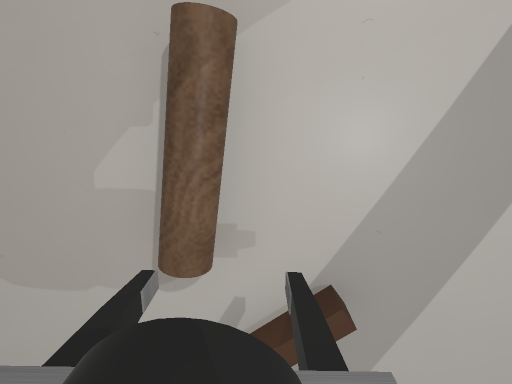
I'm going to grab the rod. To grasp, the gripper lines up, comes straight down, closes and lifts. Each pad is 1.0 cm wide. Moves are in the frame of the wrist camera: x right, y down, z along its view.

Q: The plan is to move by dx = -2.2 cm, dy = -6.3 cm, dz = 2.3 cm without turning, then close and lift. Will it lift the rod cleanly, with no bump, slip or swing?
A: Yes

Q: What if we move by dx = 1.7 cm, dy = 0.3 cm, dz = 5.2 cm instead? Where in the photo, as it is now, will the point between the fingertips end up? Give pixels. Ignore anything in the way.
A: [256, 260]

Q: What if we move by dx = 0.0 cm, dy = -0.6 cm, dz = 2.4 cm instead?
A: [226, 255]

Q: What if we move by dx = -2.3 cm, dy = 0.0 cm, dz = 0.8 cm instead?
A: [179, 274]

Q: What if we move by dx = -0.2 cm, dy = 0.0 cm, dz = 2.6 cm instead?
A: [223, 265]

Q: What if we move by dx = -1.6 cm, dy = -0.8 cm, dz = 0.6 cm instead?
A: [192, 260]

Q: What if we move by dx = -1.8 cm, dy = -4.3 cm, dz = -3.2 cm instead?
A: [165, 192]
